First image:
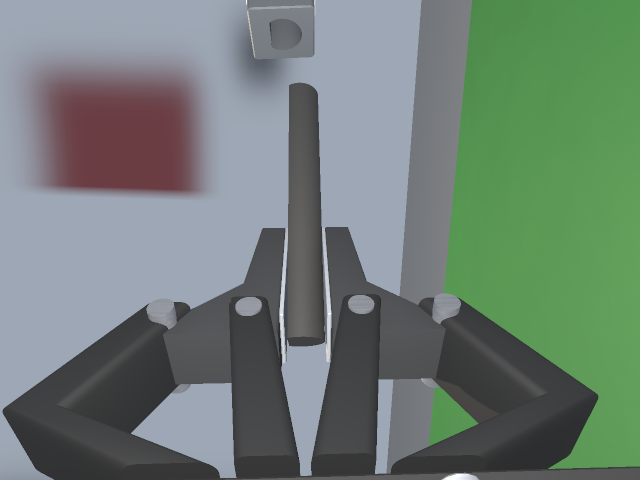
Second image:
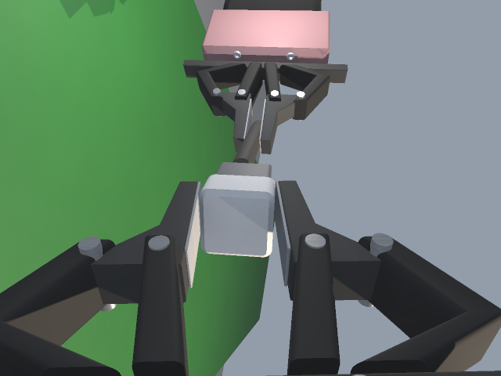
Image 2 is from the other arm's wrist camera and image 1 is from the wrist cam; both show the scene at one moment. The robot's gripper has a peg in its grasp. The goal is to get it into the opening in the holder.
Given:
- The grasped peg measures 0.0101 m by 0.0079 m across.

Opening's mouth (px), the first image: [282, 35]
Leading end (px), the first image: [300, 95]
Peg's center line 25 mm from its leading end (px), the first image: [300, 171]
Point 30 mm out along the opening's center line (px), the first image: [287, 117]
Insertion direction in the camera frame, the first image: [-0.07, -0.92, 0.38]
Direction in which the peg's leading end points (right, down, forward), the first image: [-0.02, -0.91, 0.42]
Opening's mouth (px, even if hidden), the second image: [245, 186]
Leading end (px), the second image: [241, 168]
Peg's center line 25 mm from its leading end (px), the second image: [249, 150]
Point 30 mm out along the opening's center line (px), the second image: [252, 161]
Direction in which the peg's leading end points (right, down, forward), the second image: [-0.13, 0.41, -0.90]
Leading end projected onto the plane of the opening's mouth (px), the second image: [235, 188]
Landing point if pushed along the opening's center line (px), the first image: [295, 36]

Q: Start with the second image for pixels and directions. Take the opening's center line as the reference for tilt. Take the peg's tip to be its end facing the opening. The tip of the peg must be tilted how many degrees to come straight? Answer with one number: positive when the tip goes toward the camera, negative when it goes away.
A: +3°

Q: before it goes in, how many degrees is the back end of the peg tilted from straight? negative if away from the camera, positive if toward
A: +3°

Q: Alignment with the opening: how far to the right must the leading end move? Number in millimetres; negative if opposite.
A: 3.6

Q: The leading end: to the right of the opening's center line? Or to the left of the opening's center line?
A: Left

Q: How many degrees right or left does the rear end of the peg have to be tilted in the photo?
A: 2° left.

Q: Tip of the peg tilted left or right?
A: Left

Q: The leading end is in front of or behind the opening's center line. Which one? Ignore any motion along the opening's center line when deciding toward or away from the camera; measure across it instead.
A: Behind
